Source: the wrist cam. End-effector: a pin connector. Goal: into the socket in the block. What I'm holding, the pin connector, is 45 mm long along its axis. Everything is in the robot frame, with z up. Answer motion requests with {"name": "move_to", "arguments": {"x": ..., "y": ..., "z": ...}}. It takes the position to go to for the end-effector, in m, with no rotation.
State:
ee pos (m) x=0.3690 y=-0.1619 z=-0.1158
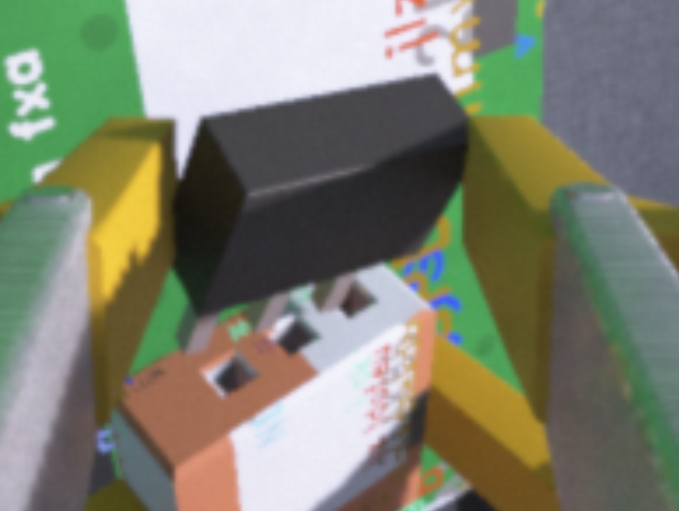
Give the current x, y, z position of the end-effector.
x=0.3690 y=-0.1619 z=-0.1158
